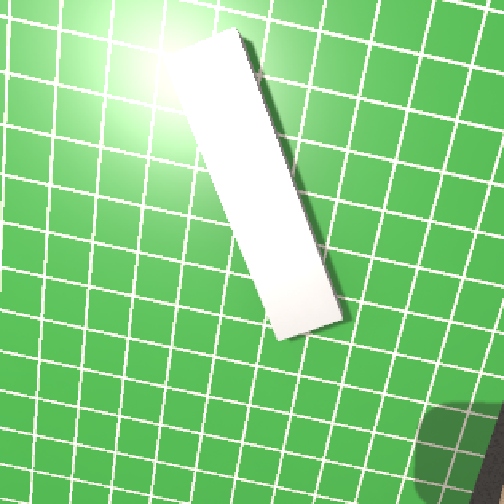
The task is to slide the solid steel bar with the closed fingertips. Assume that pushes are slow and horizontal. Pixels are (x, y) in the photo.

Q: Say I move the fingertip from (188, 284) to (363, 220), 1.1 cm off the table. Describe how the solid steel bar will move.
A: It slides, and turns counterclockwise by about 45° (seen from above).
